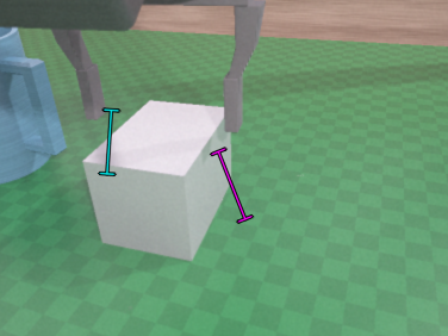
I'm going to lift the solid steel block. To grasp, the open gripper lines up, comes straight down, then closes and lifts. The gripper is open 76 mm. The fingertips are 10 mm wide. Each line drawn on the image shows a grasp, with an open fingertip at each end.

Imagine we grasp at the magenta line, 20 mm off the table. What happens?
It slips out as the fingers close.
